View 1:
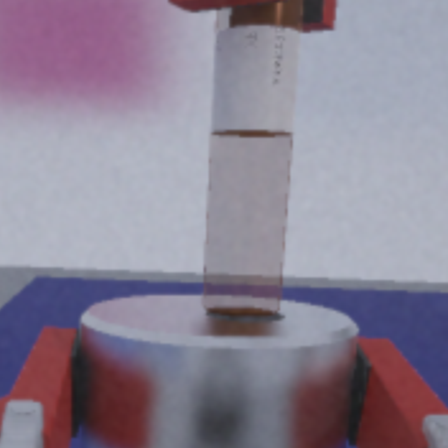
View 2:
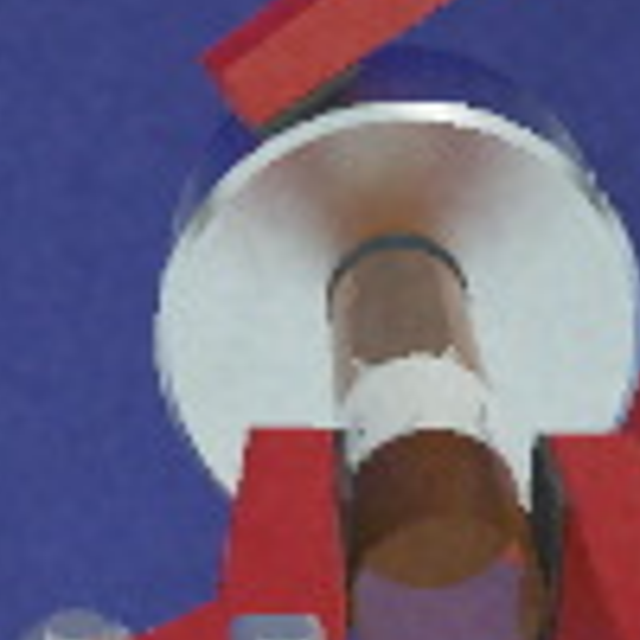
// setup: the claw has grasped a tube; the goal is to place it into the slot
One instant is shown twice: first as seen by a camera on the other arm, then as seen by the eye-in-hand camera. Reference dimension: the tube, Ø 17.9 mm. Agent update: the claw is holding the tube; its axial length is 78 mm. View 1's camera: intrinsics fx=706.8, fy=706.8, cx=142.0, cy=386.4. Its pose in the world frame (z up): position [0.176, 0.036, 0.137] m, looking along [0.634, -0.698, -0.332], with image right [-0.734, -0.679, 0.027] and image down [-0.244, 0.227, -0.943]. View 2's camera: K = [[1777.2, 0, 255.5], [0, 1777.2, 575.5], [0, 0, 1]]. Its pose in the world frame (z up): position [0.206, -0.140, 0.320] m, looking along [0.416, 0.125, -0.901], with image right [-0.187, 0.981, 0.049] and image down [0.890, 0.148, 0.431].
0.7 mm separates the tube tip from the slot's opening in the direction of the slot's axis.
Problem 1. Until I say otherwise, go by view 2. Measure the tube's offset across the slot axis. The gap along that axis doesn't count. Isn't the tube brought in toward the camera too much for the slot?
No

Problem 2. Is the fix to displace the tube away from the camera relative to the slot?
No

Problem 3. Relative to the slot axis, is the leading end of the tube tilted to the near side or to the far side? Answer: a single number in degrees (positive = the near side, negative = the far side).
0

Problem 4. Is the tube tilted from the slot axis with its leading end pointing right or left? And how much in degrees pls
0°
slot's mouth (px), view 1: (245, 315)
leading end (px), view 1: (240, 311)
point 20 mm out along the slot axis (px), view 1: (250, 226)
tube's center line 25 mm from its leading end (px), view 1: (247, 200)
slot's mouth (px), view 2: (397, 302)
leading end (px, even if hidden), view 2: (397, 312)
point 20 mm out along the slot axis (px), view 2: (406, 358)
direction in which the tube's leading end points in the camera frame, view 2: [0.01, -0.47, 0.88]
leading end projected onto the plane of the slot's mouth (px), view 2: (397, 310)
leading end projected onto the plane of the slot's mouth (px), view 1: (240, 314)
